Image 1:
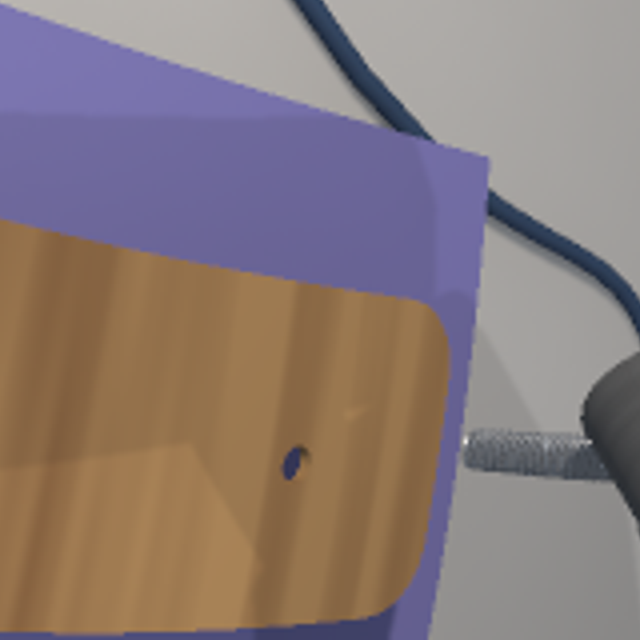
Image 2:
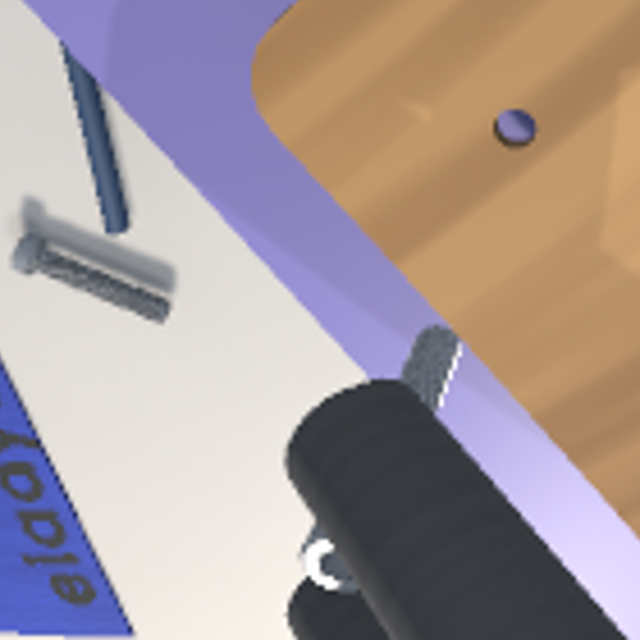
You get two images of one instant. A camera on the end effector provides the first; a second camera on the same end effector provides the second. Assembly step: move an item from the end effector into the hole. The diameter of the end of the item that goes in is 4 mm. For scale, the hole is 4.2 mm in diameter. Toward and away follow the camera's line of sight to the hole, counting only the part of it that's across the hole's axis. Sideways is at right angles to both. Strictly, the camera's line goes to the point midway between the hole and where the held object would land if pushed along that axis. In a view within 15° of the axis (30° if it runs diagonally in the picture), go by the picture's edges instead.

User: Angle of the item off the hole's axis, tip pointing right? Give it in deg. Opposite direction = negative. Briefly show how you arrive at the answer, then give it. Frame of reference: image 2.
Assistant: Tip at (438, 343)
20 mm back along its center line: (364, 516)
If it were straight, that would be at (352, 509)
The difference has a component of 13.7 px right
At about 13.42 px/mm, that's 13.7 / 13.42 = 1.0 mm
Its rear end leans asin(1.0 / 20) = 3° that way, so its tip points left
So: -3

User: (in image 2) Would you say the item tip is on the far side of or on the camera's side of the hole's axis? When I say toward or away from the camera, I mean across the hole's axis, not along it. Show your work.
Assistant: Image 2: tip at (438, 343), hole at (515, 128)
Image 1: tip at (474, 449), hole at (296, 464)
Let g be the gap along the axis, d the offset away from image 2's camera, and s the offset to the right in image 2
s ≈ 1.5 mm
In image 2 it looks 17.8 mm out along the axis: 0.52 g + 0.86 d - 0.01 s = 17.8
In image 1 it looks 15.5 mm out along the axis: 0.72 g - 0.39 d - 0.57 s = 15.5
Solving: g = 25.6 mm, d = 5.3 mm
So: Far side
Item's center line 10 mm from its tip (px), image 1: (564, 456)
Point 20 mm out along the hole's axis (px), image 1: (446, 484)
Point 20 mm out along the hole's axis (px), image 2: (463, 248)
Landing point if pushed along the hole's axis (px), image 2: (510, 180)
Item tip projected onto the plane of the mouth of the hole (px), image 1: (276, 427)
